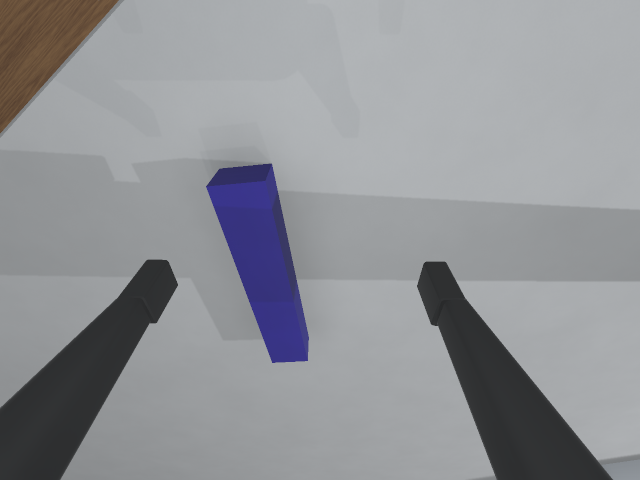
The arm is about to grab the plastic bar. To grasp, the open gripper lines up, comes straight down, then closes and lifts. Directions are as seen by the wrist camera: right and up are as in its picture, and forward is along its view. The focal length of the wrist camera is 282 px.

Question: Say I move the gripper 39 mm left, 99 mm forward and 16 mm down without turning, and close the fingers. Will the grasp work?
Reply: Yes.

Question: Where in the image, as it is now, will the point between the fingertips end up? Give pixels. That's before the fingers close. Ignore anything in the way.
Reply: (256, 279)

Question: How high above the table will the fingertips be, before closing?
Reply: 16 mm
